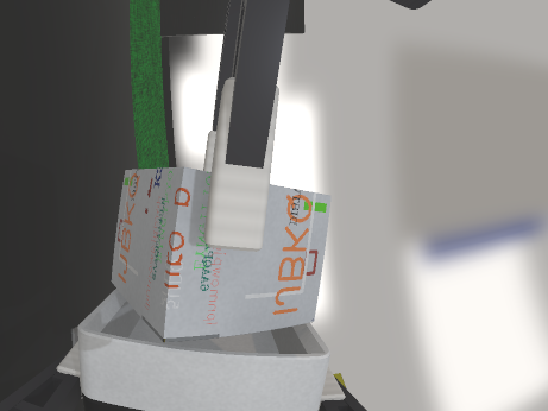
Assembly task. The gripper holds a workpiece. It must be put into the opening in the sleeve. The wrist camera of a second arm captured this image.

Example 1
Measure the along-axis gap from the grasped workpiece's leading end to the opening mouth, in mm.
1.5
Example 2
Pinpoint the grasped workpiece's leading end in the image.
(204, 305)
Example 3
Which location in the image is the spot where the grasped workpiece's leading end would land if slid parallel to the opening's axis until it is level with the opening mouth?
(204, 311)
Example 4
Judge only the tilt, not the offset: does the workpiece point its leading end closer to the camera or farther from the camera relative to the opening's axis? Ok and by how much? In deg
3 degrees closer
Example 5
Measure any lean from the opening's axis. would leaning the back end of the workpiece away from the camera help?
no
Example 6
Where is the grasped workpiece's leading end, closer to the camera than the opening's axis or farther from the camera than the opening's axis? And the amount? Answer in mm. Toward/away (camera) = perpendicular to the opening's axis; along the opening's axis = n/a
3.2 mm closer
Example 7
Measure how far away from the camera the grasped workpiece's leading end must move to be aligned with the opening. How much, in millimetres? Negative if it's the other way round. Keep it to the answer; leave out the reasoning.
3.2
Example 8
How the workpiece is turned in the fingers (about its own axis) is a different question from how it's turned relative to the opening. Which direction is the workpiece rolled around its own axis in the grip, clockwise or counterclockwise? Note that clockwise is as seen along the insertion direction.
counterclockwise
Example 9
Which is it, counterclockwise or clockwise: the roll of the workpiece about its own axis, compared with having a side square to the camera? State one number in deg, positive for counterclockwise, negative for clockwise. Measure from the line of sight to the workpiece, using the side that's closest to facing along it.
31
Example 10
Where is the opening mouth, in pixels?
(207, 306)
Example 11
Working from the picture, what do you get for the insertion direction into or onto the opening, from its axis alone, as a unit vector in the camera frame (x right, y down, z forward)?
[-0.11, 0.99, -0.11]
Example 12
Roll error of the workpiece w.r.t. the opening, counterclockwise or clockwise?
counterclockwise
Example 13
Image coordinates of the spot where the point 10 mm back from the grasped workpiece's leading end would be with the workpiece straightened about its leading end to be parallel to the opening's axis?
(208, 262)
